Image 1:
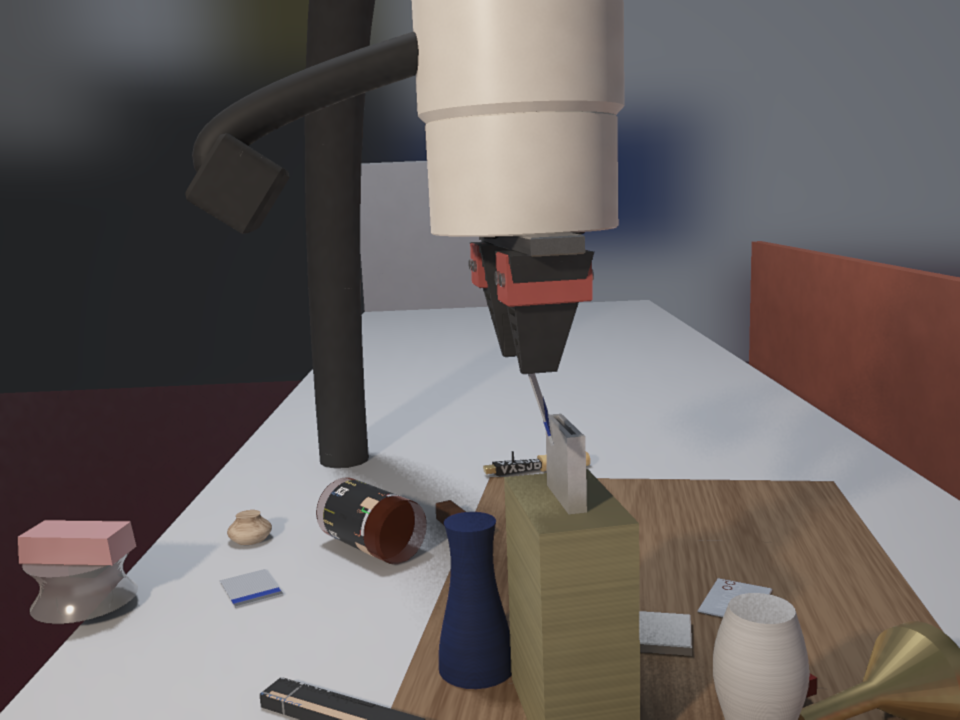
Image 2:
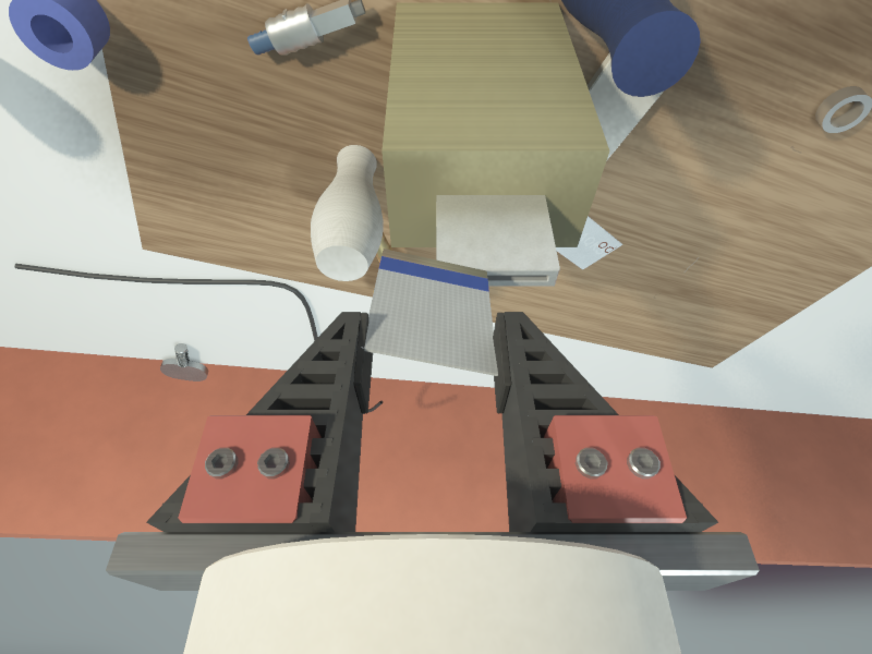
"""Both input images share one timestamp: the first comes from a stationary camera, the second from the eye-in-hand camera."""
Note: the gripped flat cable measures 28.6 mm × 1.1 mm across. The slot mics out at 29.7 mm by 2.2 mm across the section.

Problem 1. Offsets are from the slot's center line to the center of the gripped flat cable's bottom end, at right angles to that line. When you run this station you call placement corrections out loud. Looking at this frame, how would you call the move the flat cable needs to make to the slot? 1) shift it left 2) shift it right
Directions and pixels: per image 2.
2

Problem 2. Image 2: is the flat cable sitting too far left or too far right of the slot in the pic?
too far left

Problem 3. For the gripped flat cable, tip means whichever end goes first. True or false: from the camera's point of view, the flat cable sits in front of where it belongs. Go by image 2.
True

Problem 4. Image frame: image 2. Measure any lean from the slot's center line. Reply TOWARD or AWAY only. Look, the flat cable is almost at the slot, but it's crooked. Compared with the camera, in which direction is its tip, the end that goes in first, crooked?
AWAY

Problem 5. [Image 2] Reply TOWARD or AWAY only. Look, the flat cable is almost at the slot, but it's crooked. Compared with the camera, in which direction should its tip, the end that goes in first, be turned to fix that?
TOWARD

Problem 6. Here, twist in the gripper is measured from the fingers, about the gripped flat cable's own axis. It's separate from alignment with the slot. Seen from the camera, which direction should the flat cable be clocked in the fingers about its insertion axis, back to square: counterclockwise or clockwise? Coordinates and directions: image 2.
counterclockwise

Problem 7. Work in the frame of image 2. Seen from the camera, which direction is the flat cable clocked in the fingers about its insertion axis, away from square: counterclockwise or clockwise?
clockwise

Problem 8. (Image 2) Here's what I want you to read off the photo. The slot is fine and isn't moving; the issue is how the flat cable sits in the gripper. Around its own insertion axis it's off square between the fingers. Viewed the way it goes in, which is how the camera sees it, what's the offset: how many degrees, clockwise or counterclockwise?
13 degrees clockwise

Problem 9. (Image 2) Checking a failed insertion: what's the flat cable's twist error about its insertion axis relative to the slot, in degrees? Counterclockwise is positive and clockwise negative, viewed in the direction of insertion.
-13°
